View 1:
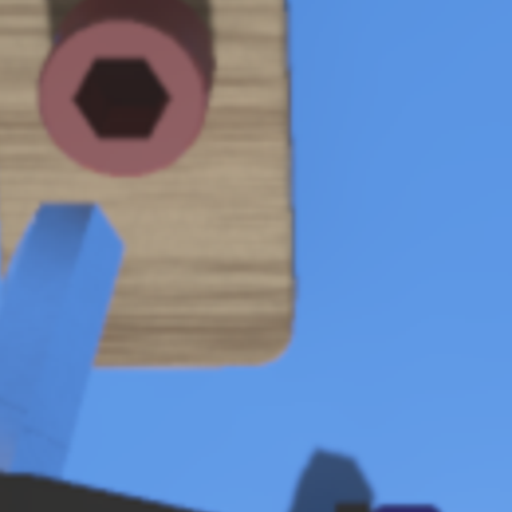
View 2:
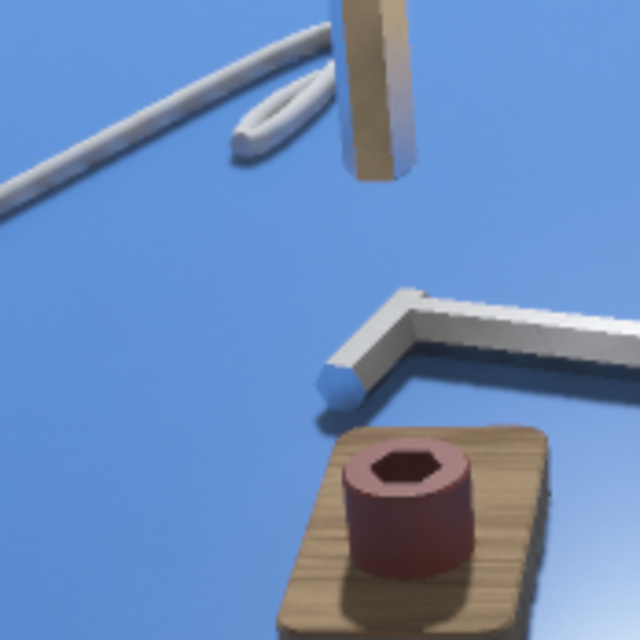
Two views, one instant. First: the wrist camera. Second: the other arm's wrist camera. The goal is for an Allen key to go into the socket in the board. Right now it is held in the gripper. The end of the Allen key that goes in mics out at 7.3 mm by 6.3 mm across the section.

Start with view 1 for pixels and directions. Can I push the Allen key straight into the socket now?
Yes. It's lined up and straight, so slide it straight in.
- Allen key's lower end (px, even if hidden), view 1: [71, 244]
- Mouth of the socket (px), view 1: [121, 98]
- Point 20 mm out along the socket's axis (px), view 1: [93, 184]
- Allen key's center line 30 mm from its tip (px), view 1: [6, 441]
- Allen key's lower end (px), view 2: [380, 171]
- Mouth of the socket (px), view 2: [405, 466]
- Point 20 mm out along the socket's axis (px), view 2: [391, 289]
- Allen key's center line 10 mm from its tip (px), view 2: [372, 69]
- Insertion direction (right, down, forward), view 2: [0.11, 0.78, 0.61]
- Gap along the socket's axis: 32 mm
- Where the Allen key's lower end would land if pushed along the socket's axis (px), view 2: [405, 467]
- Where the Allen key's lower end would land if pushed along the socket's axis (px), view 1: [121, 96]

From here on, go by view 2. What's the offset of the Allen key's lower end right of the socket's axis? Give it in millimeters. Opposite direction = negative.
0

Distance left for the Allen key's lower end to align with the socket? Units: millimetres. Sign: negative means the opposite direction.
0
